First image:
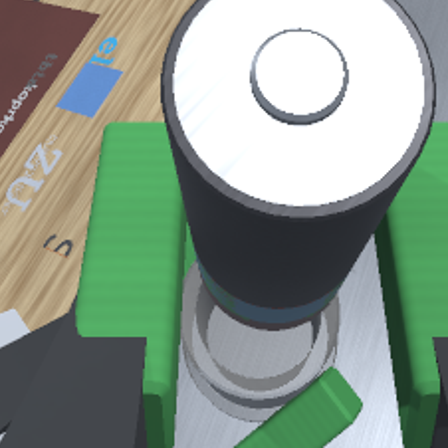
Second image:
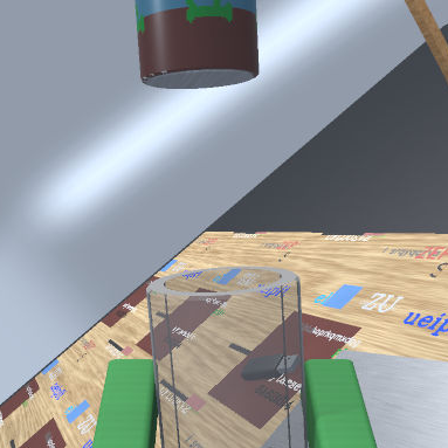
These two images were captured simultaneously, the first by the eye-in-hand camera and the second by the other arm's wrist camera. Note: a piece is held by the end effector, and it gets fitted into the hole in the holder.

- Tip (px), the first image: [271, 252]
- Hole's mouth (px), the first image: [258, 310]
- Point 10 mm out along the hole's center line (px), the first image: [258, 298]
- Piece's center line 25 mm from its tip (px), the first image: [281, 192]
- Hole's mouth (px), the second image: [222, 279]
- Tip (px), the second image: [200, 80]
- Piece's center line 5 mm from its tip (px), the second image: [197, 37]
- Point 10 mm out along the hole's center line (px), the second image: [216, 198]
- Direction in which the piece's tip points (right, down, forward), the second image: [0.06, 0.98, 0.17]
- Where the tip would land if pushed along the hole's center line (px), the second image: [214, 276]
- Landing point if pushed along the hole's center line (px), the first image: [270, 289]
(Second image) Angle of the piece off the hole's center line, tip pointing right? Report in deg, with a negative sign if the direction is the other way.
-1
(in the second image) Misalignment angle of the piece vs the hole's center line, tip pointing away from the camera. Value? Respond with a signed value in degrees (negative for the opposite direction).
-1
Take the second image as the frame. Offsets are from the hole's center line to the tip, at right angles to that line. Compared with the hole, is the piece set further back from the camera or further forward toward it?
Further back
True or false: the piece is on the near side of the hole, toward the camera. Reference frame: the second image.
False
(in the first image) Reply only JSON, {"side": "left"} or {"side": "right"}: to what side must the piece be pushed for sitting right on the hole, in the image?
{"side": "left"}
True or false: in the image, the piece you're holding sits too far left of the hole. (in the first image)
False
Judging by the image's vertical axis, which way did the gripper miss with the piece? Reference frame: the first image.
Up
